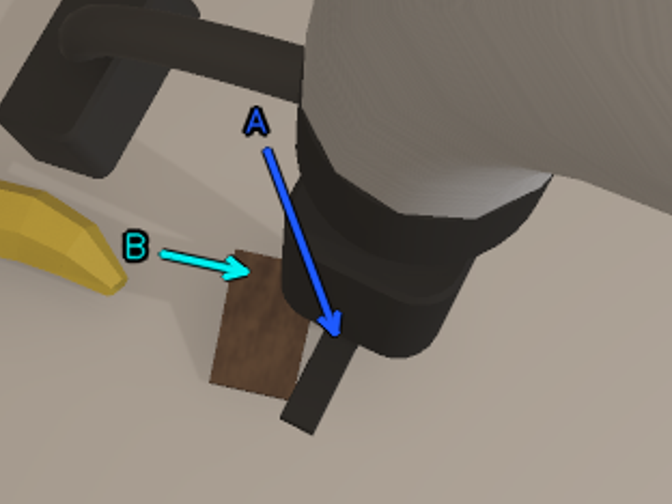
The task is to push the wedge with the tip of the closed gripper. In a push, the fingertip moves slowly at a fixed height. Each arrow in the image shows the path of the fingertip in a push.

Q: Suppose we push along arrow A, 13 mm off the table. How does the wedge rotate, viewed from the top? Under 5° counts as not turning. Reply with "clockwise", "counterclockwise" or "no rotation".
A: clockwise
